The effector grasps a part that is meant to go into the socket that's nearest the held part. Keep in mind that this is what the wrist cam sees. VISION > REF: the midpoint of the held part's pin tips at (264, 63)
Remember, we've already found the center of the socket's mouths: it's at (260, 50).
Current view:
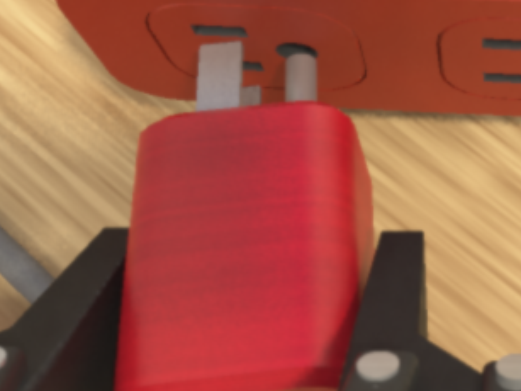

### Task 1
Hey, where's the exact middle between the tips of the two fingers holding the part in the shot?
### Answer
(269, 297)

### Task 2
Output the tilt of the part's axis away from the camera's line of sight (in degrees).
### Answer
56

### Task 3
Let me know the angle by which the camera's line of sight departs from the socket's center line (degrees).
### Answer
65

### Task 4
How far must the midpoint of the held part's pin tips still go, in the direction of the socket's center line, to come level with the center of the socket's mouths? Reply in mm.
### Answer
2.5 mm

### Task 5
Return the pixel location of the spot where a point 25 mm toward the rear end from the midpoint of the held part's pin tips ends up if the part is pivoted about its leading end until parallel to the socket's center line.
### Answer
(240, 214)

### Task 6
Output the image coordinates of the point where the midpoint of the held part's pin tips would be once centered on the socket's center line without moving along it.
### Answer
(258, 64)

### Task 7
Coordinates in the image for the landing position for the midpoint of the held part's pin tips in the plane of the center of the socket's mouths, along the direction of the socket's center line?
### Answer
(266, 49)

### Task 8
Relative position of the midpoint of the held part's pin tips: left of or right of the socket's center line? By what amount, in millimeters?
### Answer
0.9 mm right

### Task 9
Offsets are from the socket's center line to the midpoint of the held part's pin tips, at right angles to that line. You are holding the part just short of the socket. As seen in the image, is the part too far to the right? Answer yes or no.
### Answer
Yes

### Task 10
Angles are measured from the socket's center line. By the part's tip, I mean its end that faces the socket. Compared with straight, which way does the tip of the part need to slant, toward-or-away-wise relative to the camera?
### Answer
Toward the camera

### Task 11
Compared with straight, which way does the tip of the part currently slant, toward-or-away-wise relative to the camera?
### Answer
Away from the camera

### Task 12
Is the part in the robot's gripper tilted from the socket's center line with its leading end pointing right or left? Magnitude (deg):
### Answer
6 degrees left

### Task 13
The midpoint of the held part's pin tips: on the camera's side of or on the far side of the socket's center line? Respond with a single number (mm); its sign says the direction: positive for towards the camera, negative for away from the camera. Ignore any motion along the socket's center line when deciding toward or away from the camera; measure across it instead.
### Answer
0.6
